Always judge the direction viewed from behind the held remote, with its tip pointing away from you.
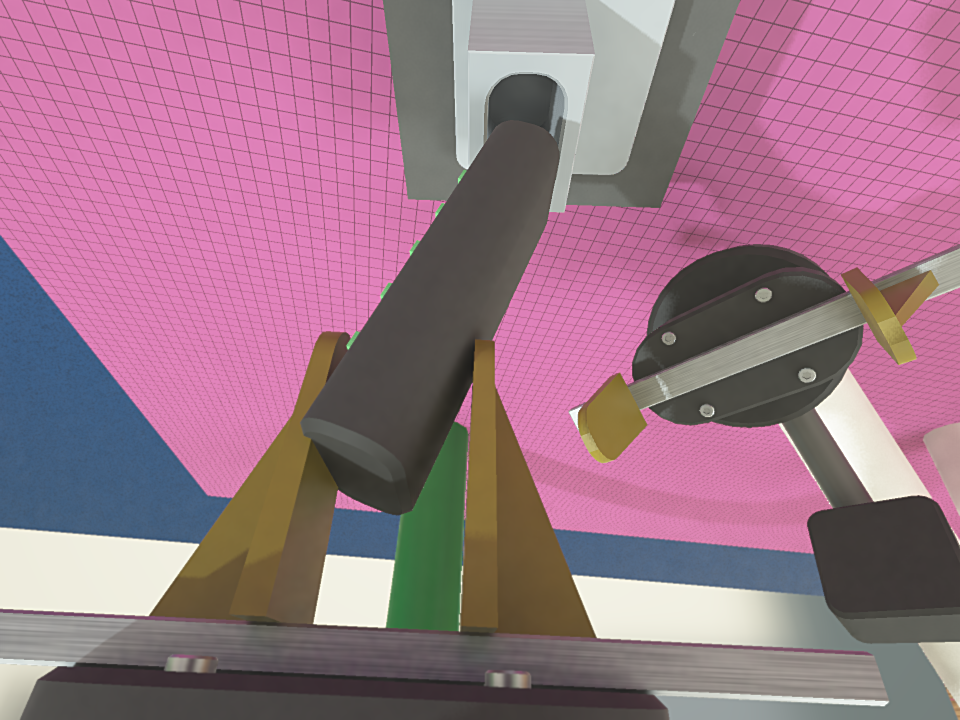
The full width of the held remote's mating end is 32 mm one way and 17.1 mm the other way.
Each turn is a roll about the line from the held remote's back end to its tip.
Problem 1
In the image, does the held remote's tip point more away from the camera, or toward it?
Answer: Away
